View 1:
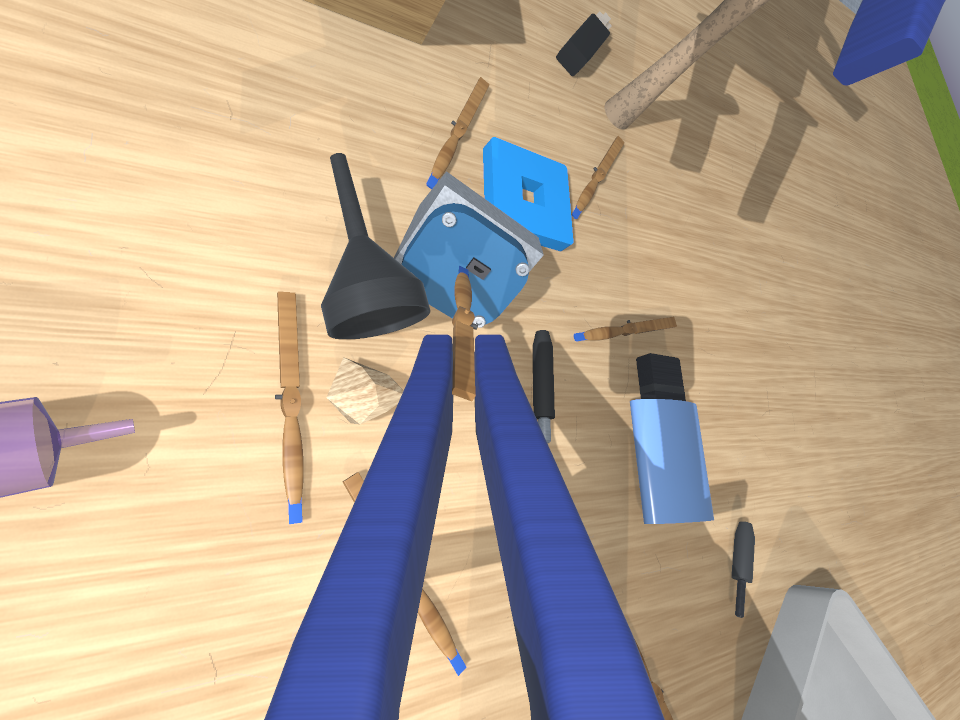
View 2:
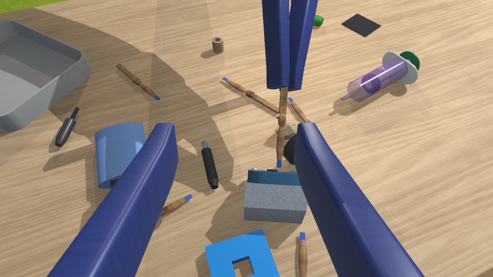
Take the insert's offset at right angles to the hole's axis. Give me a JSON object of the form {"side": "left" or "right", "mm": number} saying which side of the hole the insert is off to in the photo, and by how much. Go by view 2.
{"side": "right", "mm": 5.4}
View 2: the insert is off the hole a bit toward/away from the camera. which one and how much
away, 2.7 mm
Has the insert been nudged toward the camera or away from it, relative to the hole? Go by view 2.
Away from it
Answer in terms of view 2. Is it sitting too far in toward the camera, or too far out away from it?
Too far out away from it
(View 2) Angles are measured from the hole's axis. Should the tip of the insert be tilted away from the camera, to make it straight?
No
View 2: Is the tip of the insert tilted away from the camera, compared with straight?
Yes
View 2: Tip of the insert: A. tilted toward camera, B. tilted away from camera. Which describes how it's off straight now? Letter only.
B
